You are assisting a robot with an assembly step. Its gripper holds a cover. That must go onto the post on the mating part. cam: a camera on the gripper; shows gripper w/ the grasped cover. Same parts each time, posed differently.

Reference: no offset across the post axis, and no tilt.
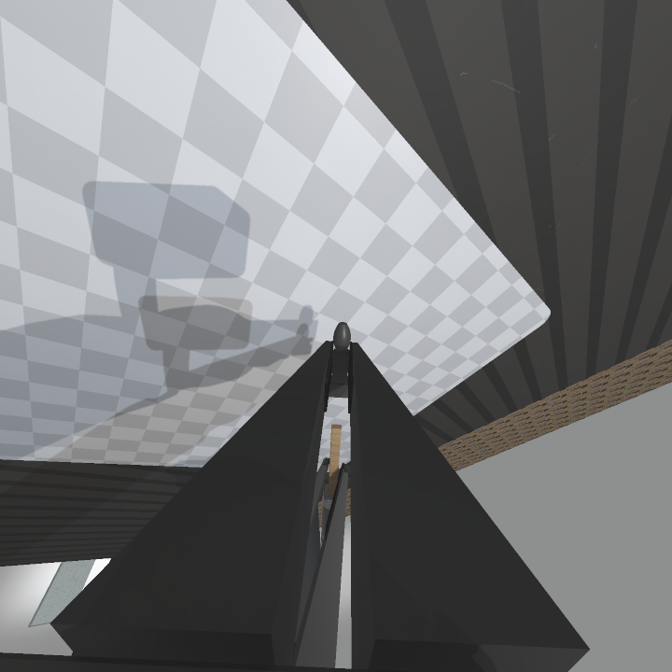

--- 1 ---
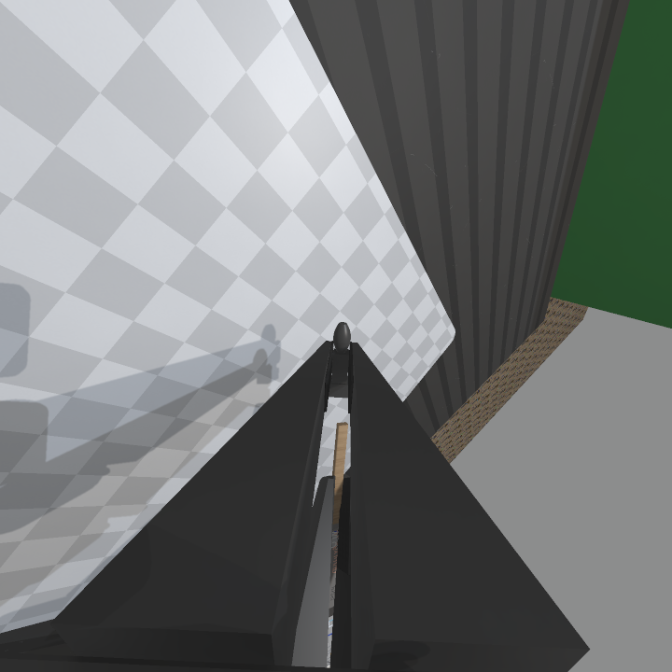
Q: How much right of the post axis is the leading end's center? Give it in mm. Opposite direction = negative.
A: -3.7

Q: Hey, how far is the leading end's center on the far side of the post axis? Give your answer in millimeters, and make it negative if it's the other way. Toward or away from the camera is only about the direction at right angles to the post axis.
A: 3.6

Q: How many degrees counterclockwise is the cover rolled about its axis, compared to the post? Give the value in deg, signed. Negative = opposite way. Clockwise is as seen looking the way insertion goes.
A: -22

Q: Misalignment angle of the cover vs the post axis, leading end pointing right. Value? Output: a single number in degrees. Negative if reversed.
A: 1

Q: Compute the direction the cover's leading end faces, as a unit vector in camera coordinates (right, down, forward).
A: [-0.06, 0.93, 0.36]

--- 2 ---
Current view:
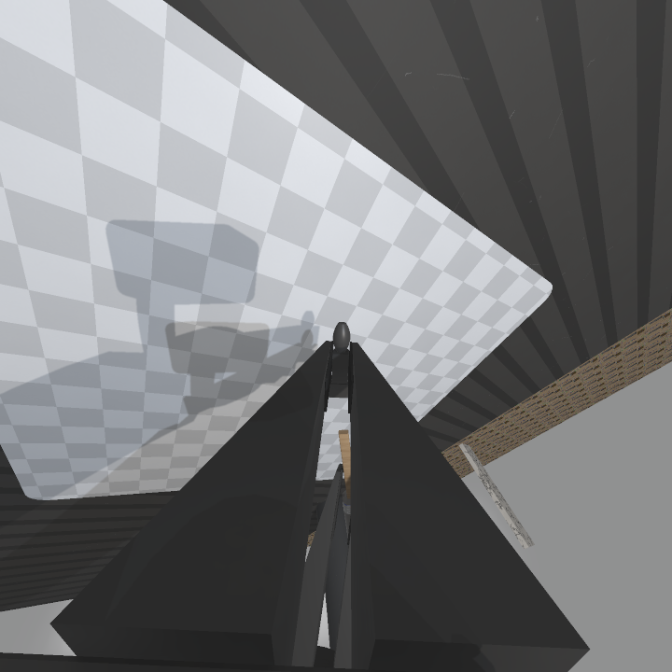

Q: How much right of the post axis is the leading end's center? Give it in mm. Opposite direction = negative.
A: 0.3

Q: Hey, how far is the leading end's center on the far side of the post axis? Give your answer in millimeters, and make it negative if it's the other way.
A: -1.3

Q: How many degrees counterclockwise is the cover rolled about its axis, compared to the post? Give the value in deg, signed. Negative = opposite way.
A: 0

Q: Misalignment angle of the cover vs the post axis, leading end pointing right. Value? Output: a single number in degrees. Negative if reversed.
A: -8

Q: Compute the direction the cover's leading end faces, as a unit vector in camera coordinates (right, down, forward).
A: [-0.05, 0.94, 0.34]

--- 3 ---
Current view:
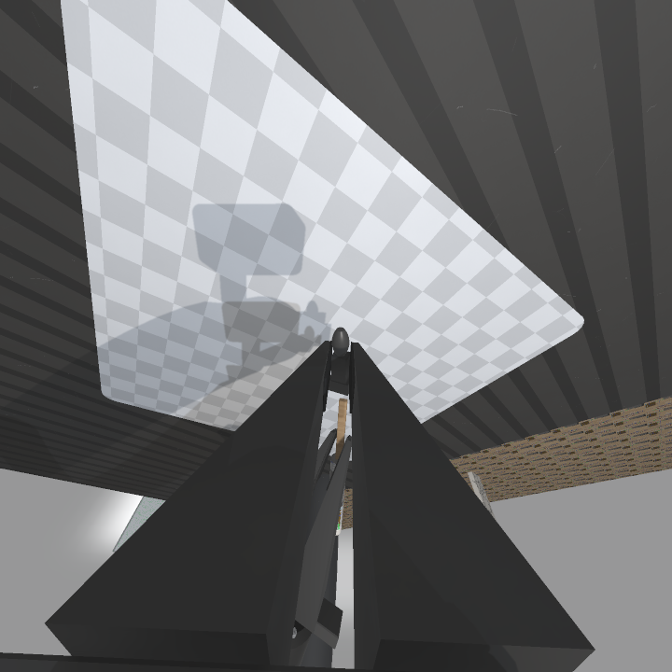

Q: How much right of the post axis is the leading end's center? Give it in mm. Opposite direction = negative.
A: -2.1

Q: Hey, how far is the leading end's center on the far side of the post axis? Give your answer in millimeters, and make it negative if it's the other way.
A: -23.1

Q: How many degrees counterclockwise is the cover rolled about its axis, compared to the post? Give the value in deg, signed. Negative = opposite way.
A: -8

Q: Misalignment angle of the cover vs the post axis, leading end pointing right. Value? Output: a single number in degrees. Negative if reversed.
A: 3

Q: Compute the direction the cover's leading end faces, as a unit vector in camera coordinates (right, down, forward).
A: [-0.01, 0.82, 0.58]

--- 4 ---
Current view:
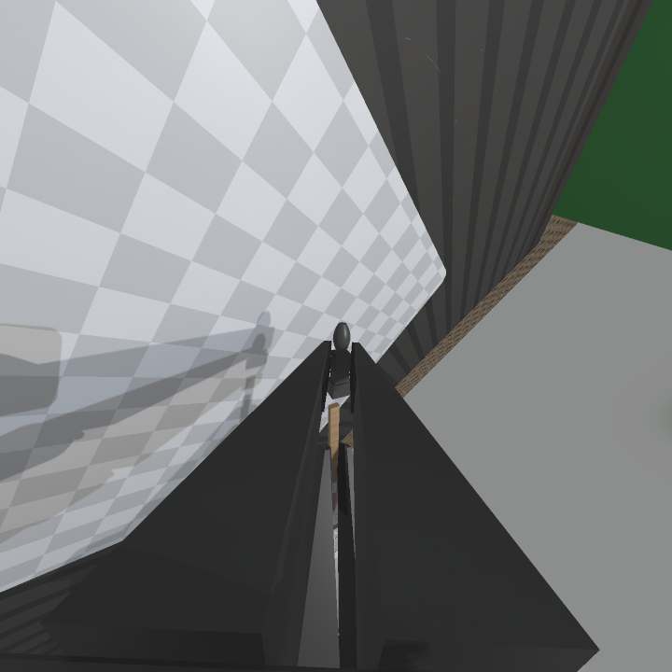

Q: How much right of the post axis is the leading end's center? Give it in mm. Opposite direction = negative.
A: 2.7

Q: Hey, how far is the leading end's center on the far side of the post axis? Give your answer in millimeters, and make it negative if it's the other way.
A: 1.2

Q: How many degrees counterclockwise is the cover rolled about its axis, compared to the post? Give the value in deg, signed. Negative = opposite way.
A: -1

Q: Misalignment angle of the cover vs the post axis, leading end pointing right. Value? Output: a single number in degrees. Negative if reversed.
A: -1

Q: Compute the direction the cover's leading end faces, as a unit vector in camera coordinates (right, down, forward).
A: [-0.05, 0.93, 0.36]

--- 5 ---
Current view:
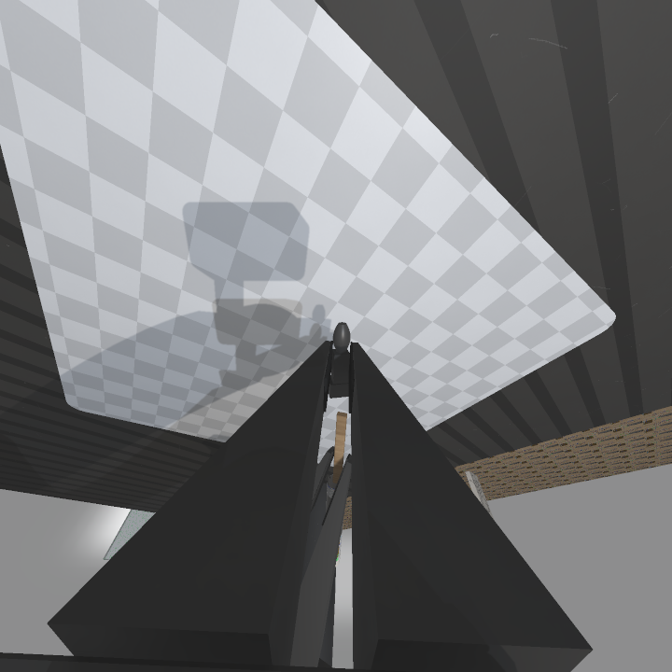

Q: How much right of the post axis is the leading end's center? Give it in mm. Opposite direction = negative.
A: -2.6

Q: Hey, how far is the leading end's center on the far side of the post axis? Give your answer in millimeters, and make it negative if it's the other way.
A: -1.5

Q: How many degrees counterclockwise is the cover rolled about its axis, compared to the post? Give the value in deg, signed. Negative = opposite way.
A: 24

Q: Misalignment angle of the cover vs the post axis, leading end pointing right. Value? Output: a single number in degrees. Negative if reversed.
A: 1

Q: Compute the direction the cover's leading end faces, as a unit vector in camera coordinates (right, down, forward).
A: [-0.05, 0.93, 0.36]

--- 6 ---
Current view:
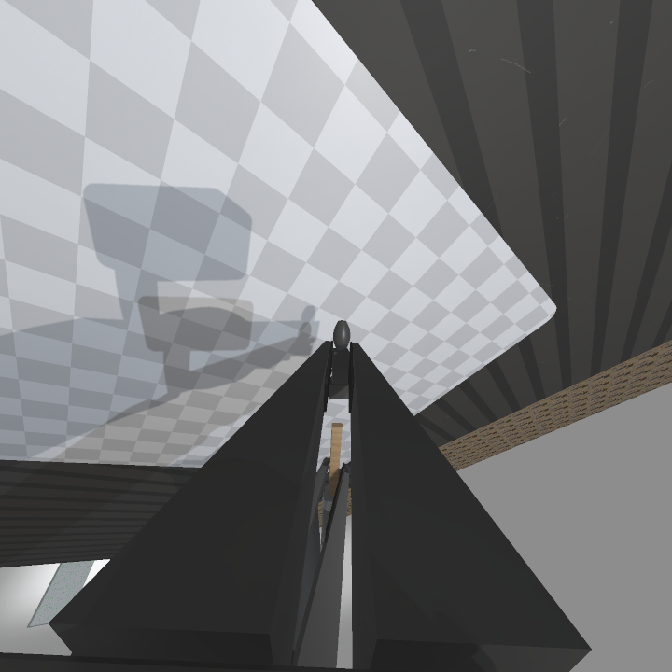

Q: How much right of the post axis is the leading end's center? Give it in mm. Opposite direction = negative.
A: 0.1

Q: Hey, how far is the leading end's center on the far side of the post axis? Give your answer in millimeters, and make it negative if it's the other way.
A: 1.2

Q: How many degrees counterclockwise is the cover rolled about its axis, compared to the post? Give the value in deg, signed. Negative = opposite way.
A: 9

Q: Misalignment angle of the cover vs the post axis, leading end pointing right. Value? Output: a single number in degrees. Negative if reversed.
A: 1

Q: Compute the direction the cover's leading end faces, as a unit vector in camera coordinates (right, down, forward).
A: [-0.04, 0.97, 0.23]

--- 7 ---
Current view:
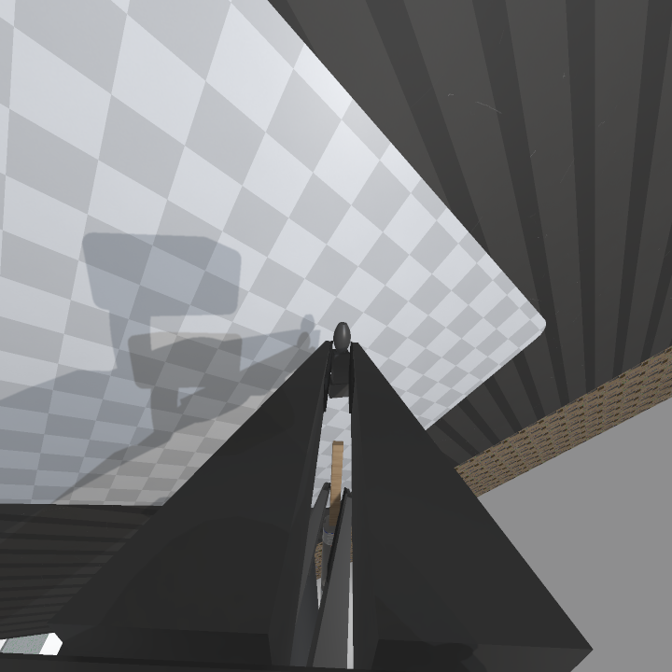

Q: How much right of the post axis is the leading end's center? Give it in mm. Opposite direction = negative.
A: -1.1

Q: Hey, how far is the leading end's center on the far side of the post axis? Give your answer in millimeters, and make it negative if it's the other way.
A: 10.2

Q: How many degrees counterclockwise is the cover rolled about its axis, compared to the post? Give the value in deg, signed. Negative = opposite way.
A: 12

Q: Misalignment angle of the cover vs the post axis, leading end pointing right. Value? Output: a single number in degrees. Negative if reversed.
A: -1

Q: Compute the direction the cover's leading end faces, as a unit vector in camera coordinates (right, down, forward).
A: [-0.06, 0.93, 0.36]
